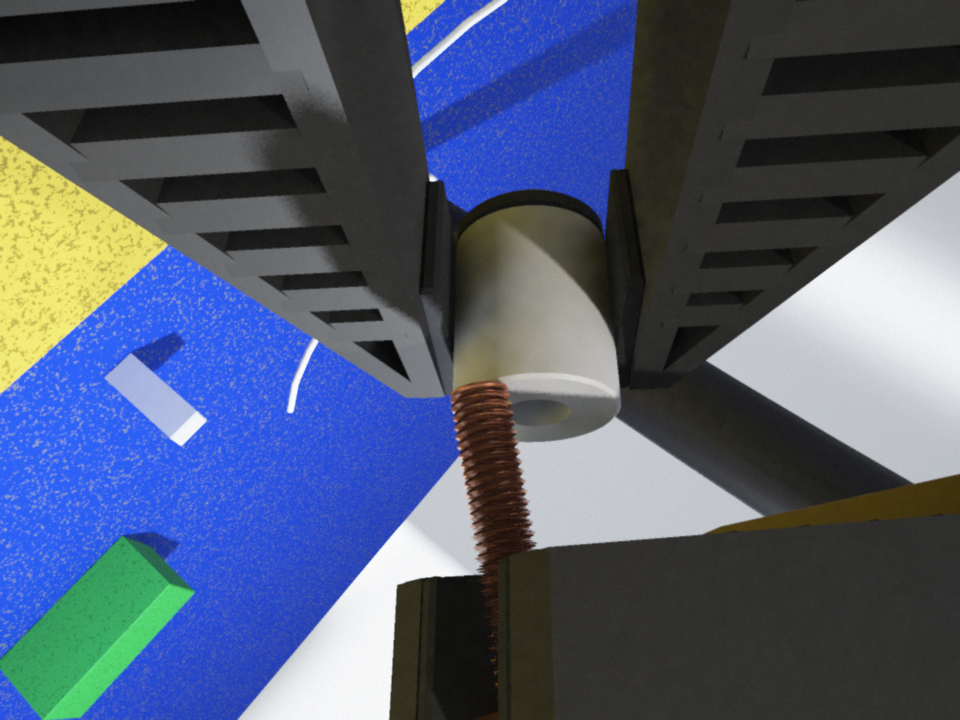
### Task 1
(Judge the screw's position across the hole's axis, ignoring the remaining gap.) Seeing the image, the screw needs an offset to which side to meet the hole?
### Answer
The right
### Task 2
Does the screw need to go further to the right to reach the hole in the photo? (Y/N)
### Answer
Y
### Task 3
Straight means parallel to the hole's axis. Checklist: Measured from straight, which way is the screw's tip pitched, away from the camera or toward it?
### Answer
The tip is pitched 7° toward the camera.
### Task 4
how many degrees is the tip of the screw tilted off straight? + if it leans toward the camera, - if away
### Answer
+7°
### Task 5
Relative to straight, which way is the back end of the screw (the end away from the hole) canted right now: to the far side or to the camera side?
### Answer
Far side
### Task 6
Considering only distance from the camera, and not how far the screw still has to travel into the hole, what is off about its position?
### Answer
It is too close to the camera
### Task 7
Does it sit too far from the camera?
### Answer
No.
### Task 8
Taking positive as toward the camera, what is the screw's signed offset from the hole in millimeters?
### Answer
+7.6 mm
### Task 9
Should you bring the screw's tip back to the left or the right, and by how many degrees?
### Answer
The right, 9°
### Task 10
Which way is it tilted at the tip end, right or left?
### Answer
left
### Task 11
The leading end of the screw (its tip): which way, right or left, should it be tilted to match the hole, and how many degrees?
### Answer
Right, 9°
